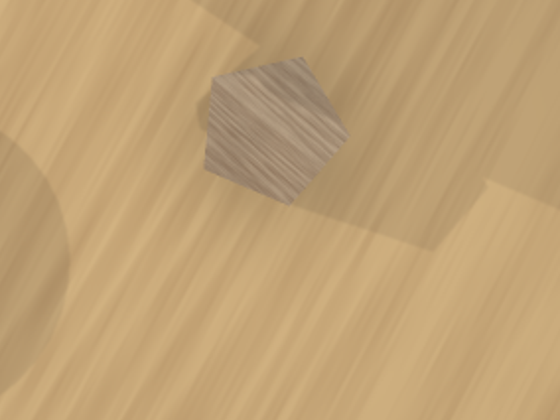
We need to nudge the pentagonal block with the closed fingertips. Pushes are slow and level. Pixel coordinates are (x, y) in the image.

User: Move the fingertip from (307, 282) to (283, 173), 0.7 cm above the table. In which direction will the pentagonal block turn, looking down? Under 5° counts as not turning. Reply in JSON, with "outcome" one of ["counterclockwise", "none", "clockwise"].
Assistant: {"outcome": "none"}
